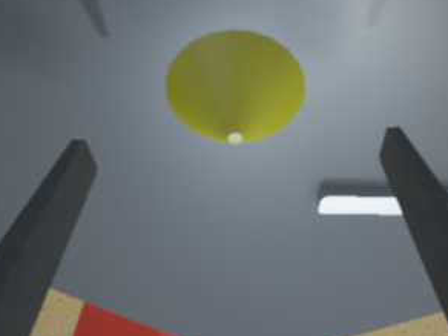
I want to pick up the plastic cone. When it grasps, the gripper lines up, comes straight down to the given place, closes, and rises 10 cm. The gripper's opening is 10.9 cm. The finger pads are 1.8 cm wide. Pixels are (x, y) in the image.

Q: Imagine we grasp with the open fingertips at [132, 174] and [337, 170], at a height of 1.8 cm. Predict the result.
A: The fingers miss it, and close on air.
